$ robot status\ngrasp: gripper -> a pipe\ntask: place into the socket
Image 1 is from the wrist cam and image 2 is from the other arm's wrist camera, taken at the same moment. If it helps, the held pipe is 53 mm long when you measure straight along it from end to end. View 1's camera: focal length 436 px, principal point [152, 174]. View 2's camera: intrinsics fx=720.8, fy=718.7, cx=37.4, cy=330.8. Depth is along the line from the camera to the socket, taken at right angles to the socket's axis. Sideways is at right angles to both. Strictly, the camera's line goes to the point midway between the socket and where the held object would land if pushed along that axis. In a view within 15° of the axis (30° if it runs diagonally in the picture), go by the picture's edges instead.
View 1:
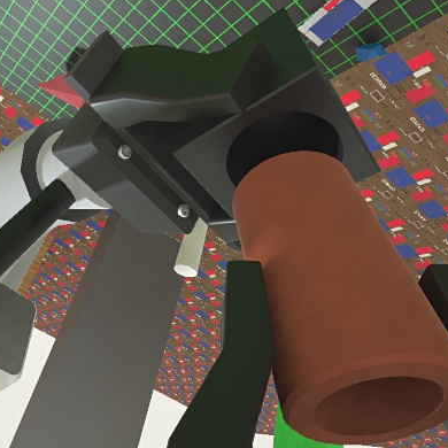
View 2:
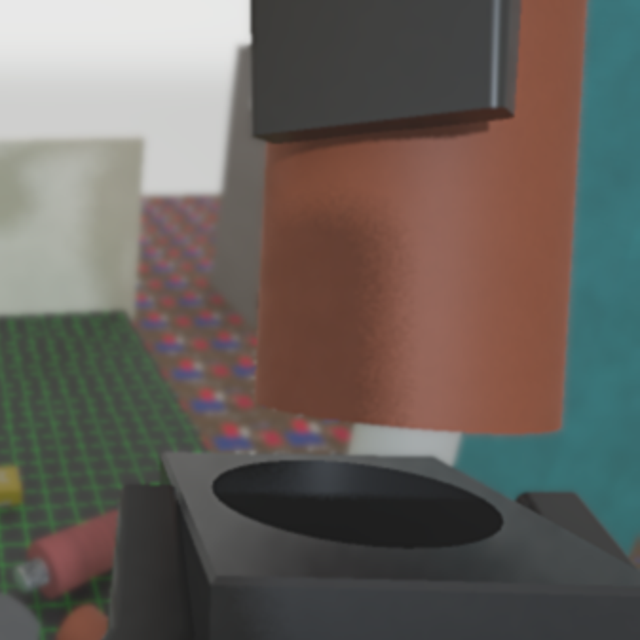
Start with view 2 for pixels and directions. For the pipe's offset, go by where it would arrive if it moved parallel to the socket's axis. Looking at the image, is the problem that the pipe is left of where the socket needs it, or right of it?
It's right of it.

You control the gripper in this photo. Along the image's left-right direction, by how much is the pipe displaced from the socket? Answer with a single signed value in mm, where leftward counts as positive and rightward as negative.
-4.6 mm

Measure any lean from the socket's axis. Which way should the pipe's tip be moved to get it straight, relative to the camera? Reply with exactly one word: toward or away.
away
